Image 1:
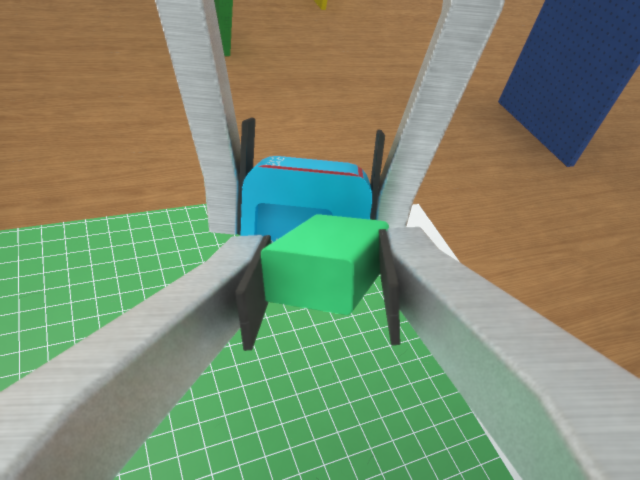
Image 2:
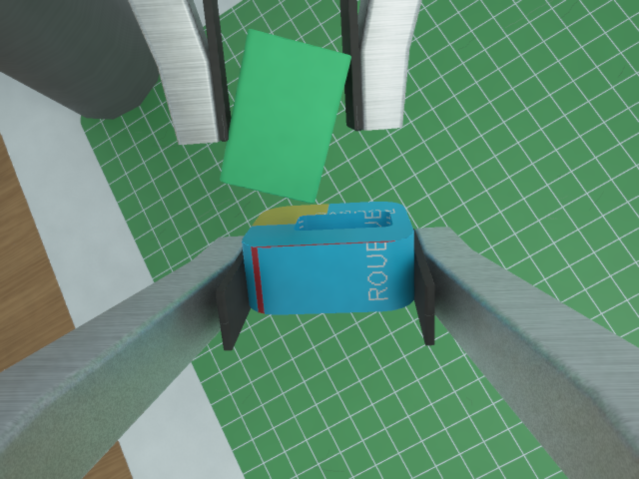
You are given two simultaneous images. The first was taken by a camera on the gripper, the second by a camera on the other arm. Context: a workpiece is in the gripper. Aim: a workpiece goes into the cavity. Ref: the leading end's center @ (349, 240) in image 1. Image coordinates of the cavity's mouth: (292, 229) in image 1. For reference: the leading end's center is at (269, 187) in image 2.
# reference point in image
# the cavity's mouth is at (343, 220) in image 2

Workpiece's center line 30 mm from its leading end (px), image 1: (311, 276)
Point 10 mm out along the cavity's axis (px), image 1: (289, 239)
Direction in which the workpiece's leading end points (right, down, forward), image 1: [0.36, -0.28, 0.89]
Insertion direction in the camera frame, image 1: [0.05, -0.32, 0.95]
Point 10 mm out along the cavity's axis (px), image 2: (341, 181)
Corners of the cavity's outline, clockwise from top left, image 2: (299, 215), (389, 211), (393, 226), (292, 231)
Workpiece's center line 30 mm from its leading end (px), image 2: (297, 60)
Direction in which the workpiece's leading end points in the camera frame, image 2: [-0.24, 0.92, 0.30]
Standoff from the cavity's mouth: 9.8 mm
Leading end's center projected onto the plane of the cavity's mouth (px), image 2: (273, 225)
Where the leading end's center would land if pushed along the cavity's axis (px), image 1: (349, 229)
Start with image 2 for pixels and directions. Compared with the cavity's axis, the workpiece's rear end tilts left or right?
Right
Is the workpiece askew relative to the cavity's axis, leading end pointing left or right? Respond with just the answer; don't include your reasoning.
Left
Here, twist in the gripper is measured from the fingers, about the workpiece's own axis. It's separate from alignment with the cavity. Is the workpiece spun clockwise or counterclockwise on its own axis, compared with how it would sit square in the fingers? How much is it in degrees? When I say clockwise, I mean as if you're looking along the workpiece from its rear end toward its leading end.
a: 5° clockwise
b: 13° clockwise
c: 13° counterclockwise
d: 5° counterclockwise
a
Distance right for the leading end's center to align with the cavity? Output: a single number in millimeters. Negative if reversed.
17.6
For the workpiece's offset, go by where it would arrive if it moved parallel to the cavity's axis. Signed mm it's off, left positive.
17.6 mm
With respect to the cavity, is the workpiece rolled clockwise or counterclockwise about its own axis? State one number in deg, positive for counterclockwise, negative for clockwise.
5
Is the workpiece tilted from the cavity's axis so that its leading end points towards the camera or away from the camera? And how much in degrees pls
Away, 2°
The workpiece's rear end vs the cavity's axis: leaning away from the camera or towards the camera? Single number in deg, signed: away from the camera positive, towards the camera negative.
-2
